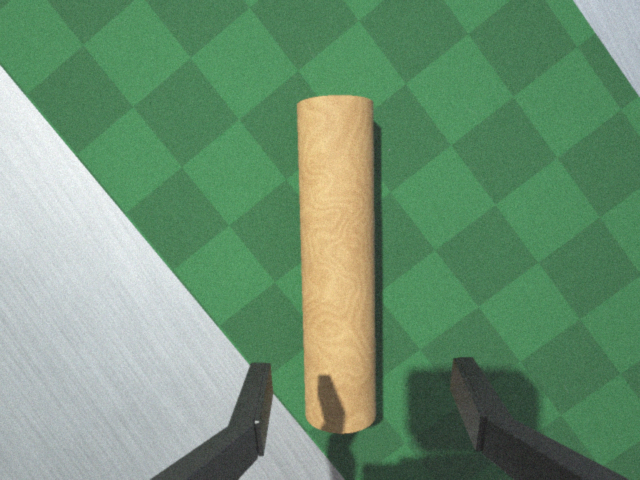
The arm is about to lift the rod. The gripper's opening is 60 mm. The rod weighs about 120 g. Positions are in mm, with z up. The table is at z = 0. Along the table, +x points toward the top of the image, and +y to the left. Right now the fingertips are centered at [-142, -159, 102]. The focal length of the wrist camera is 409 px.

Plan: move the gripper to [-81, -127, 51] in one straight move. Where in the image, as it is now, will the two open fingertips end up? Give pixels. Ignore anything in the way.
[214, 196] and [348, 191]

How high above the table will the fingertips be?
51 mm

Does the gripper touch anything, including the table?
No.

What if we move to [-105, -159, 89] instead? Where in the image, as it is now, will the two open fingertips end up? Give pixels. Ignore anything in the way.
[275, 263] and [443, 258]

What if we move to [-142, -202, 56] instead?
[381, 332] and [516, 329]
